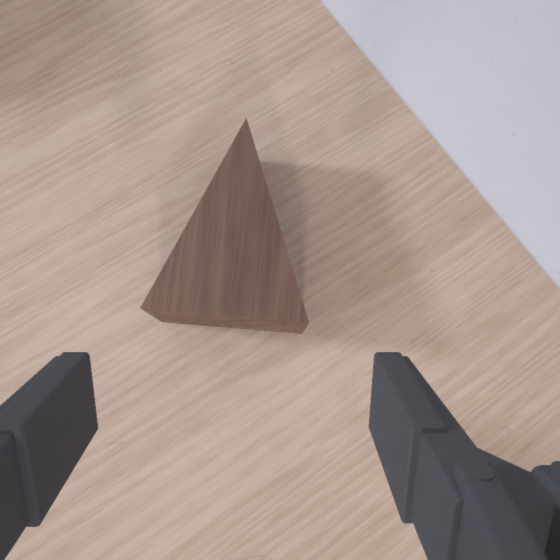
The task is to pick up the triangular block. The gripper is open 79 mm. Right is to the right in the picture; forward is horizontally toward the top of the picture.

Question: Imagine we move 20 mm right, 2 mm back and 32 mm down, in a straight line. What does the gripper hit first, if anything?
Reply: Nothing

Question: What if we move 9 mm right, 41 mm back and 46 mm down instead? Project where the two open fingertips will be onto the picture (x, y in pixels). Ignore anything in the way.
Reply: (156, 508) and (373, 507)

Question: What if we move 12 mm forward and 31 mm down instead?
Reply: (130, 356) and (350, 356)

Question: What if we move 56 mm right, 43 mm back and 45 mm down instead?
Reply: (286, 512) and (502, 510)
